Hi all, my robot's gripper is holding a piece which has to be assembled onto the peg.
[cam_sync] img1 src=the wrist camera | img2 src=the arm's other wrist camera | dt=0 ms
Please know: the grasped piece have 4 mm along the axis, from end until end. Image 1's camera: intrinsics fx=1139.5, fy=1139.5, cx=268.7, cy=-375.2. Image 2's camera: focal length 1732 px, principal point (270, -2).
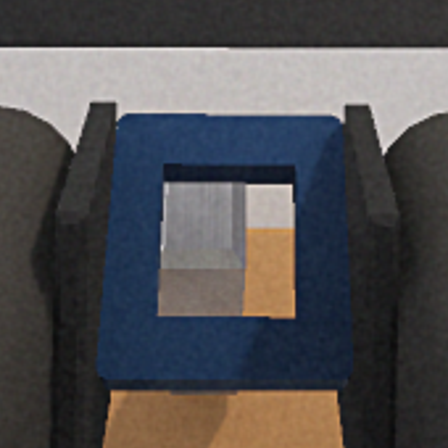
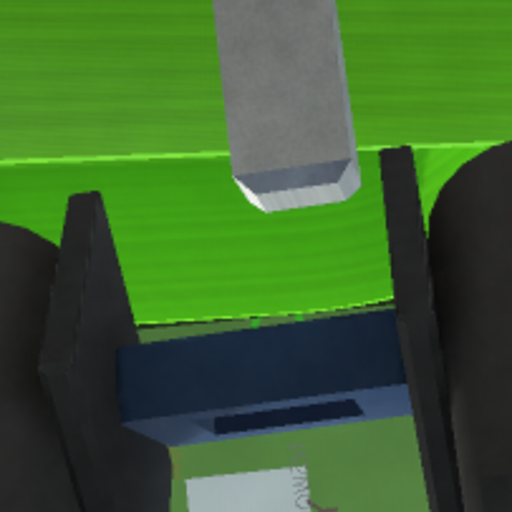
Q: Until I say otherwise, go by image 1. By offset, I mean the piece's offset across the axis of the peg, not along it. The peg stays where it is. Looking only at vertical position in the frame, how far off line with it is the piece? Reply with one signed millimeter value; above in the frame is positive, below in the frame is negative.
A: -5.9 mm

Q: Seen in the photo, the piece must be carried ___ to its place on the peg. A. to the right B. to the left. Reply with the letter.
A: B

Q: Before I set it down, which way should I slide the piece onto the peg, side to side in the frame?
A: Left

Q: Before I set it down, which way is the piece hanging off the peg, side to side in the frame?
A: Right
